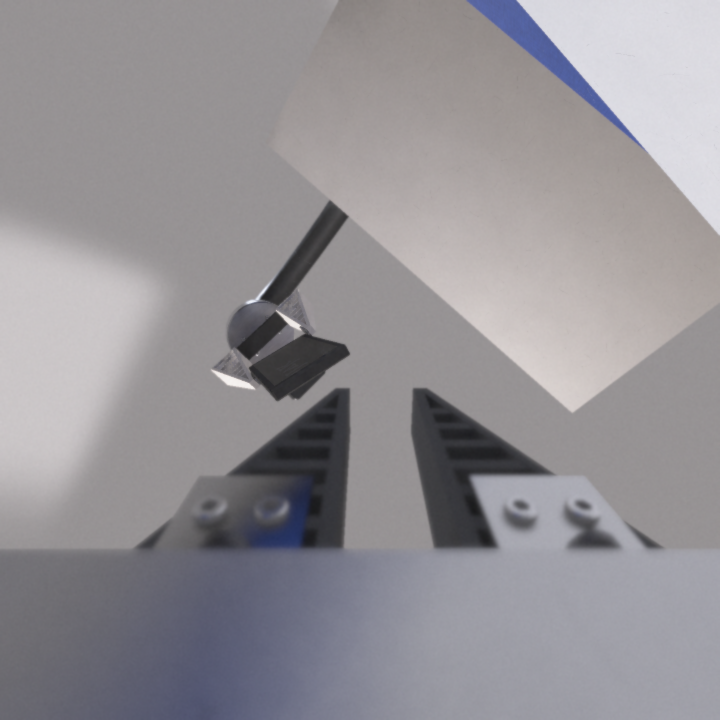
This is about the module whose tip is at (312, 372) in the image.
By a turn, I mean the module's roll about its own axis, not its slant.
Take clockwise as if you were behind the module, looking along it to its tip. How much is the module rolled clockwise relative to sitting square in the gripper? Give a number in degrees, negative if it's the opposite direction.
-13
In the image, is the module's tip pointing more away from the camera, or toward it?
toward
